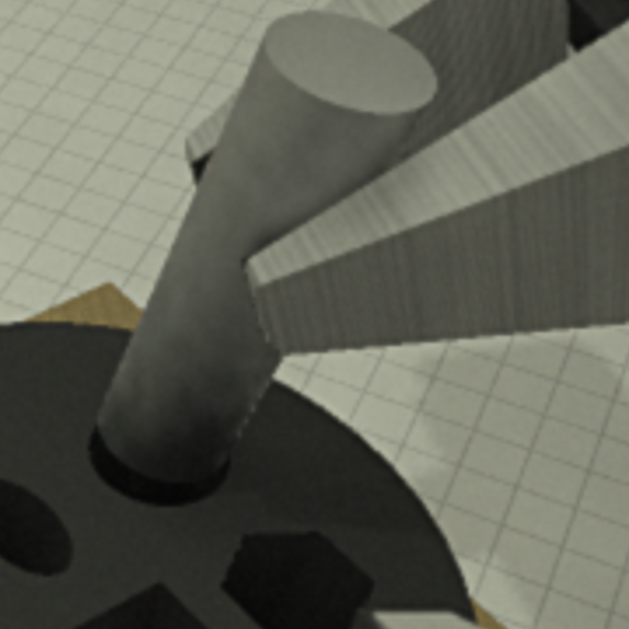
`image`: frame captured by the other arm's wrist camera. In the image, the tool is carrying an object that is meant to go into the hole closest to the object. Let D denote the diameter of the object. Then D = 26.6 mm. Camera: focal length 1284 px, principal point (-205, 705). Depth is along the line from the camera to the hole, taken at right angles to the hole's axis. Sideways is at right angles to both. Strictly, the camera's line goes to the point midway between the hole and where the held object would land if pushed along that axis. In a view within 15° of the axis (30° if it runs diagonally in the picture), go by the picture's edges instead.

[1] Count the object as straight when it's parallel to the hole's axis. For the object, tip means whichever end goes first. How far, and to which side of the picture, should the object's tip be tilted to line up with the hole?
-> 7° to the right

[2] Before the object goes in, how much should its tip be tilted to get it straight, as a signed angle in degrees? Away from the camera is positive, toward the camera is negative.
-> +3°

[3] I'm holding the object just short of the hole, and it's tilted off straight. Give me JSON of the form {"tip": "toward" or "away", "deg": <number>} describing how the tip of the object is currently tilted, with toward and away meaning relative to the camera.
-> {"tip": "toward", "deg": 3}
